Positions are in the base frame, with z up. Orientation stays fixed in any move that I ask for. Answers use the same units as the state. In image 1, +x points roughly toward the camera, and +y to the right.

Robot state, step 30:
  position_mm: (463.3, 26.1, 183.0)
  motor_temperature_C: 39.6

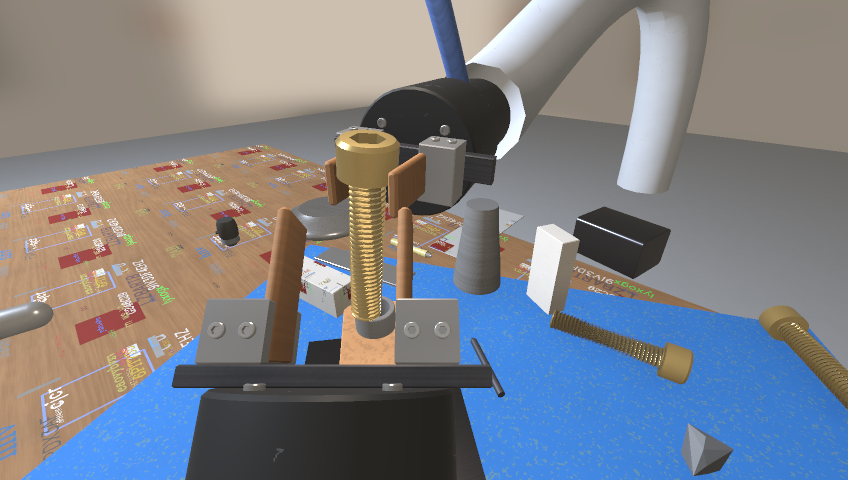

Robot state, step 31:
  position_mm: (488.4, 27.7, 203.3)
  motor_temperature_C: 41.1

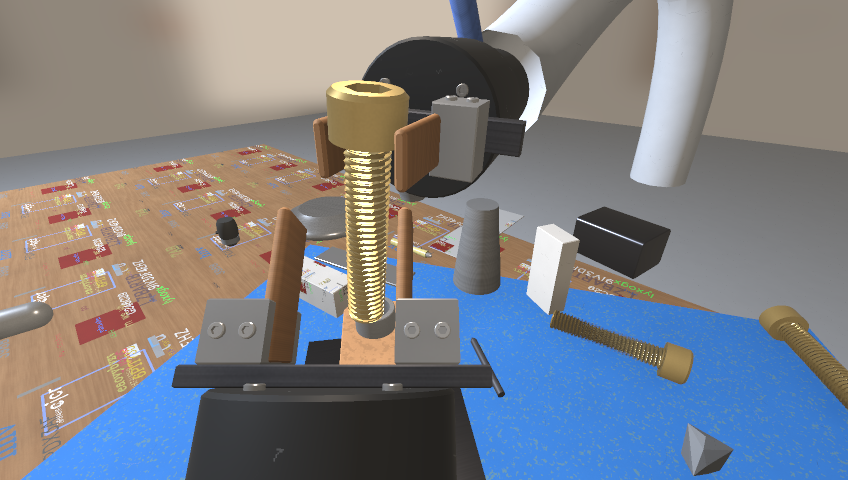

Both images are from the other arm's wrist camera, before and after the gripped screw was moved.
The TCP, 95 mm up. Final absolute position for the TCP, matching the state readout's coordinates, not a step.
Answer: (488.4, 27.7, 298.3)
